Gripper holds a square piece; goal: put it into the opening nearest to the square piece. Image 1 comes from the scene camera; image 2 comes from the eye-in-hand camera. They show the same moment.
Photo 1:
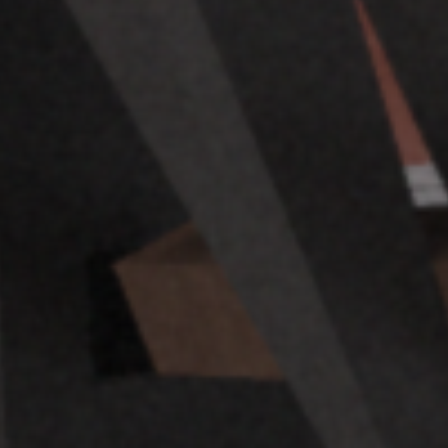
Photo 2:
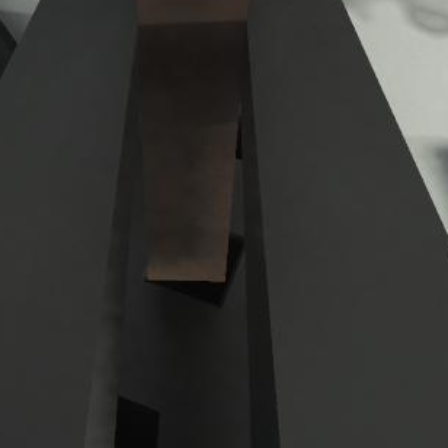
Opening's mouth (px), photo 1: (147, 310)
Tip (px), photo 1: (180, 292)
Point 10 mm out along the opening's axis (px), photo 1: (236, 318)
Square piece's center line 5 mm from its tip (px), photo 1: (223, 293)
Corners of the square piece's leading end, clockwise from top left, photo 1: (111, 264), (204, 212), (247, 320), (156, 373)
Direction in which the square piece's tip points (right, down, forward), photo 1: [-0.49, -0.13, 0.86]
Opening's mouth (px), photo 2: (195, 258)
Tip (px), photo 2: (187, 247)
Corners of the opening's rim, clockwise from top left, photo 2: (174, 217), (243, 240), (219, 303), (144, 277)
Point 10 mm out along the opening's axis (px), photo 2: (197, 195)
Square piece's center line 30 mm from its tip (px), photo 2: (192, 21)
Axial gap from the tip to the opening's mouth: 3.1 mm
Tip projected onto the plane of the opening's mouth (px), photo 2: (186, 265)
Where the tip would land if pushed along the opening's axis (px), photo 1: (153, 290)
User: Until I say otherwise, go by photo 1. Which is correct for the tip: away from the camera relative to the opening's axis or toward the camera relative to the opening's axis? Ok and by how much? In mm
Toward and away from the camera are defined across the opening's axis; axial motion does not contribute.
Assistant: Away, 0.3 mm
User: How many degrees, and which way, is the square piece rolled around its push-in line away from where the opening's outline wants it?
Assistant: 20° counterclockwise.
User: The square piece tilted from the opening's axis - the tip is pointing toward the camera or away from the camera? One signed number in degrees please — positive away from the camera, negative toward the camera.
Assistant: 1
